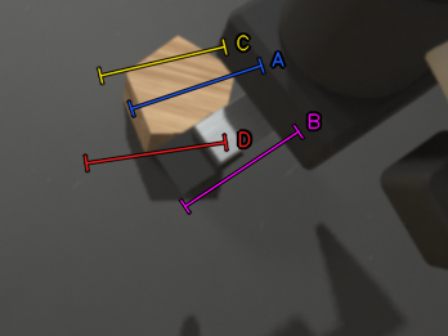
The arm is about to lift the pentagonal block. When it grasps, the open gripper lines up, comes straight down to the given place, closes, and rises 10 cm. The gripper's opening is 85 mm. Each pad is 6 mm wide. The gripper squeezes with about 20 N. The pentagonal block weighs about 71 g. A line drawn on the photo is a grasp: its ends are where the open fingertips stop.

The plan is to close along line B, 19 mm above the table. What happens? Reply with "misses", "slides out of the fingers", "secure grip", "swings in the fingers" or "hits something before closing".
misses
